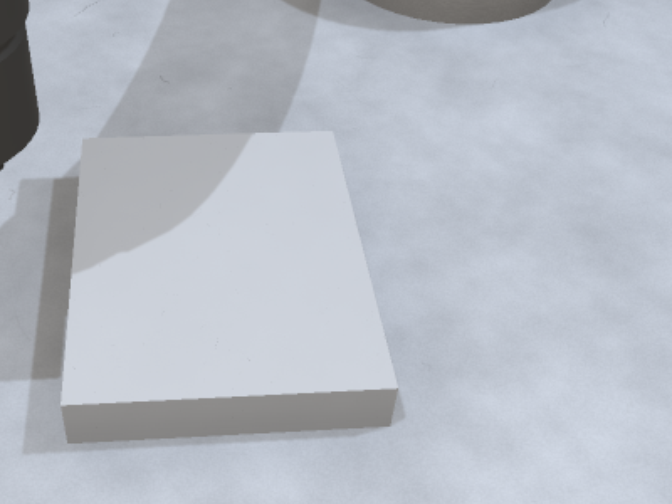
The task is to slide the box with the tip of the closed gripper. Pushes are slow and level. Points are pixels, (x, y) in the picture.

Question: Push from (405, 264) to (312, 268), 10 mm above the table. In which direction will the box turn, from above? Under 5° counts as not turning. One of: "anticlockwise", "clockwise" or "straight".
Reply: straight
